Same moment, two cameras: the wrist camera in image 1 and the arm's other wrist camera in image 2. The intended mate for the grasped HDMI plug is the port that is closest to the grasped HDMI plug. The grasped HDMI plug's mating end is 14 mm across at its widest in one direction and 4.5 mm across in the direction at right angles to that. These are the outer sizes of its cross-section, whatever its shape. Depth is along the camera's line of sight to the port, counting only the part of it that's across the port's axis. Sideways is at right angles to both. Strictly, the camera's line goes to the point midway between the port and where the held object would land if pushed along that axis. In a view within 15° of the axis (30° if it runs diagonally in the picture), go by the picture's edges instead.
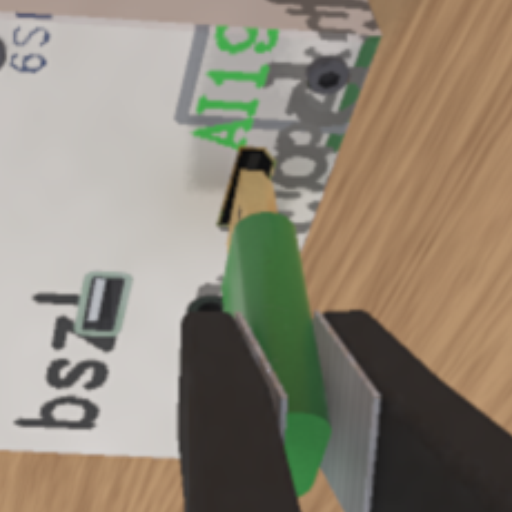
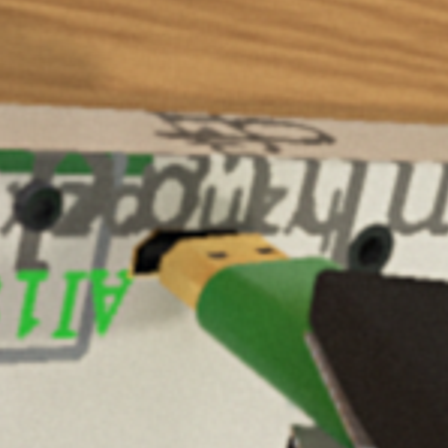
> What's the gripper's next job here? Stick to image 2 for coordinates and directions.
Swing the grasped HDMI plug's tail end 2° up in the image, pivoting on its tip. Turn it 4° clockwise, as seen from its tail end. Shift the grasped HDMI plug 1.1 mm down in the image and 1.3 mm closer to the camera. Then slide it straight in.

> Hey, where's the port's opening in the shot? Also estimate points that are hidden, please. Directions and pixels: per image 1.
(247, 188)

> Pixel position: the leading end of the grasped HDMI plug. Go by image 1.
(249, 207)

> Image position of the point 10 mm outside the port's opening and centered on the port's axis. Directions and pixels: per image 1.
(259, 241)

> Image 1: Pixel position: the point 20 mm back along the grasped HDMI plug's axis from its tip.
(266, 323)

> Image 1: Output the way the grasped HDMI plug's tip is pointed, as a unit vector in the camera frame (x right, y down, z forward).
[0.06, -0.69, 0.72]

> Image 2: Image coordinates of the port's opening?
(190, 252)

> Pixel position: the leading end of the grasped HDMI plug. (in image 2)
(215, 255)

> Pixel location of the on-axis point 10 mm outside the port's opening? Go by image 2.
(245, 289)

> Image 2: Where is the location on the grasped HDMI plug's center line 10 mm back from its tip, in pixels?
(271, 297)

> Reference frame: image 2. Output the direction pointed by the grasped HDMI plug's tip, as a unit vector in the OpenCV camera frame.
[-0.46, -0.35, 0.81]

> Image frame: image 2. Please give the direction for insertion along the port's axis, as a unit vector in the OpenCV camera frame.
[-0.46, -0.30, 0.83]

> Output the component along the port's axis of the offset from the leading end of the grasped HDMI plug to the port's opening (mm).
2.0

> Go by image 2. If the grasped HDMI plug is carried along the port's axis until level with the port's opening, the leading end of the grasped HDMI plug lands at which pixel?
(204, 248)

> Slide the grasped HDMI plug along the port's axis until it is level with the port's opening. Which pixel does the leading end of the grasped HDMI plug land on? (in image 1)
(247, 197)

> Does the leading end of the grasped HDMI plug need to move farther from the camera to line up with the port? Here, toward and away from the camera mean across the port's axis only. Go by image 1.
no

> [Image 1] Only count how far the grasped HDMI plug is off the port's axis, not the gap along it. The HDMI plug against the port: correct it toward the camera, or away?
toward the camera
